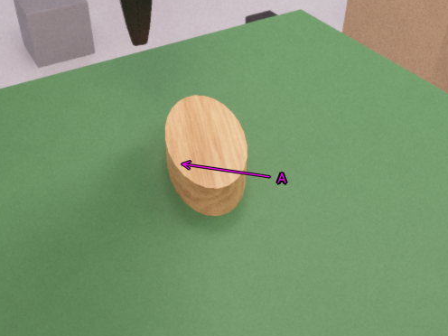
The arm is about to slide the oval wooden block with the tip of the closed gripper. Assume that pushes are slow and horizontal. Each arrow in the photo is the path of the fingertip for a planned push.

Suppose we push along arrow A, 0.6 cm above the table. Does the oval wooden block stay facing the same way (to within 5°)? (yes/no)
no
